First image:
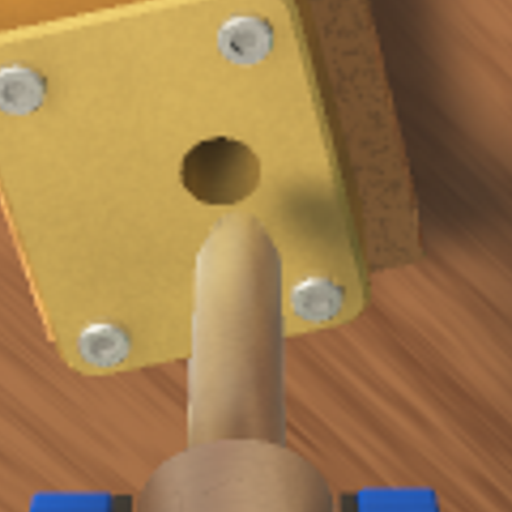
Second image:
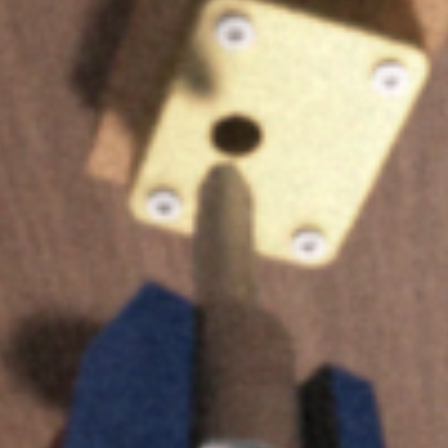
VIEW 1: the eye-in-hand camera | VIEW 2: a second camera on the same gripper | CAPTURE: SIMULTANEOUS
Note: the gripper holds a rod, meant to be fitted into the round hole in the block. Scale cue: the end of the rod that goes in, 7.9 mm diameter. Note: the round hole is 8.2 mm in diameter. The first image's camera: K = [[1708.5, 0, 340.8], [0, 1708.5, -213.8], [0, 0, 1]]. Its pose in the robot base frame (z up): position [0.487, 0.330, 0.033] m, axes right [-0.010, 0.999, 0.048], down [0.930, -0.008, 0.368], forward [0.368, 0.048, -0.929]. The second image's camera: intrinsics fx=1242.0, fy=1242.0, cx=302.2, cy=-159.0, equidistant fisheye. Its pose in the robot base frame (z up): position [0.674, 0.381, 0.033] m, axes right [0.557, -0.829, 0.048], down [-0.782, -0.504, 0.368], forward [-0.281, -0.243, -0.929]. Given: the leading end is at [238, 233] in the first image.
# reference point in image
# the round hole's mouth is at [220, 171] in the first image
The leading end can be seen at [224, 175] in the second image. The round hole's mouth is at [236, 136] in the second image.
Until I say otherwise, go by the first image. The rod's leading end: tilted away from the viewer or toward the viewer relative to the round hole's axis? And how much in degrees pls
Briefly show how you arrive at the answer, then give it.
If it were straight, the rod would be seen about 36° from end-on
It's seen about 38° from end-on
Its tail end leans 38 - 36 = 2° away from the viewer, so its leading end points toward the viewer
Answer: Toward, 2°
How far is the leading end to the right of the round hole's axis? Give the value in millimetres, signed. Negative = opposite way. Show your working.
Leading end at [238, 233], round hole at [220, 171]
Gap along the axis ≈ 10.5 mm
Pushed straight in, it lands at [239, 169]
Its miss has a component of 18.8 px to the right
Scale that way ≈ 9.96 px/mm
Offset = 18.8 / 9.96 = 1.9 mm
Answer: 1.9
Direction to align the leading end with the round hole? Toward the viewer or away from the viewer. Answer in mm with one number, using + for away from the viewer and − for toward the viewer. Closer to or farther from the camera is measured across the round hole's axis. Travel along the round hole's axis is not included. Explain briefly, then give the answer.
The first image: leading end at [238, 233], round hole at [220, 171]
The second image: leading end at [224, 175], round hole at [236, 136]
Let g be the gap along the axis, d the offset away from the first image's camera, and s the offset to the right in the first image
s ≈ 1.9 mm
In the first image it looks 5.7 mm out along the axis: 0.56 g + 0.83 d - 0.01 s = 5.7
In the second image it looks 5.3 mm out along the axis: 0.58 g - 0.67 d - 0.46 s = 5.3
Solving: g = 10.5 mm, d = -0.2 mm
Answer: 0.2
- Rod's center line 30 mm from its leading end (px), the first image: [235, 473]
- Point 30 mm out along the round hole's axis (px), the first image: [214, 377]
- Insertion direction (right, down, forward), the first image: [-0.05, -0.37, 0.93]
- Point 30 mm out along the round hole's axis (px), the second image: [237, 274]
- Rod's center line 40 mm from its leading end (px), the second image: [227, 385]
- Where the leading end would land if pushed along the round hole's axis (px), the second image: [224, 131]
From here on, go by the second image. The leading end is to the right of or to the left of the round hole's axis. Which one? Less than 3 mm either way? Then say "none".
none
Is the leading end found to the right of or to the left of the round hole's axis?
Left
